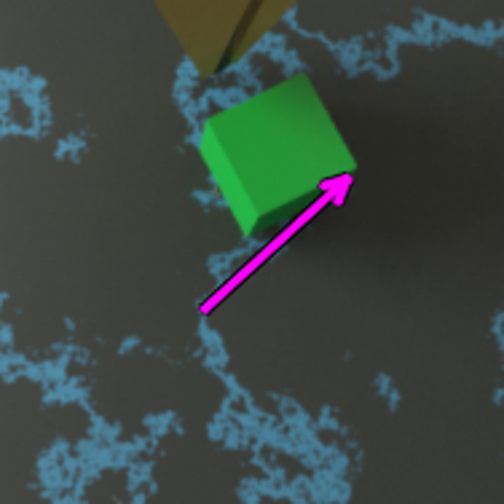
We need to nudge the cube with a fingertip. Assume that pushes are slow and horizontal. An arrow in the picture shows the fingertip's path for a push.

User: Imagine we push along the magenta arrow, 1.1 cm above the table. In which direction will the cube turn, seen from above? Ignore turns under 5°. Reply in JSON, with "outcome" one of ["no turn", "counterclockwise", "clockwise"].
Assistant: {"outcome": "counterclockwise"}
